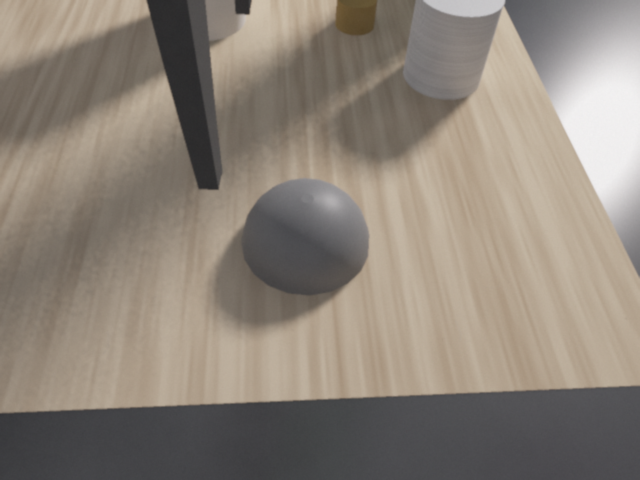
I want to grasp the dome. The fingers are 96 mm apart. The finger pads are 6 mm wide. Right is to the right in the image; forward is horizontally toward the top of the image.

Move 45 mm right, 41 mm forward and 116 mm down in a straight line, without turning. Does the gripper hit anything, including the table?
Yes
